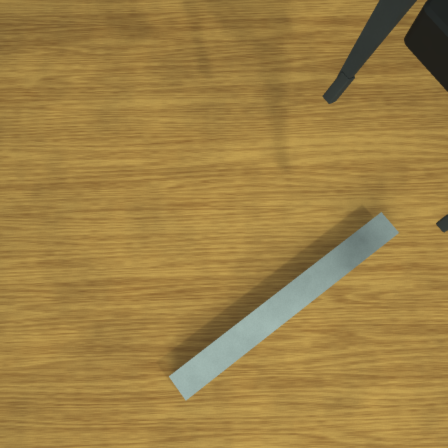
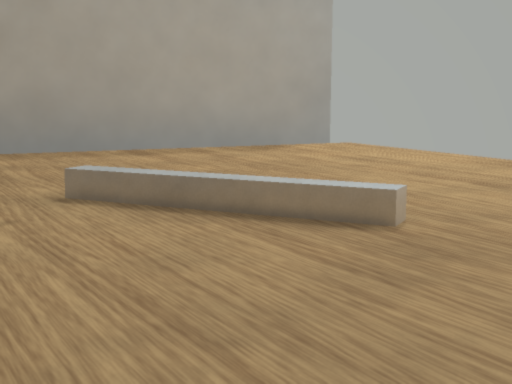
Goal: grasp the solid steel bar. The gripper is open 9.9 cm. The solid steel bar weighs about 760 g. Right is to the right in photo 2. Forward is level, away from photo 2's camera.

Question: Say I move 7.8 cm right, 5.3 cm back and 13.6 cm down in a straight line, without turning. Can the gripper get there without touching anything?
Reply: No.
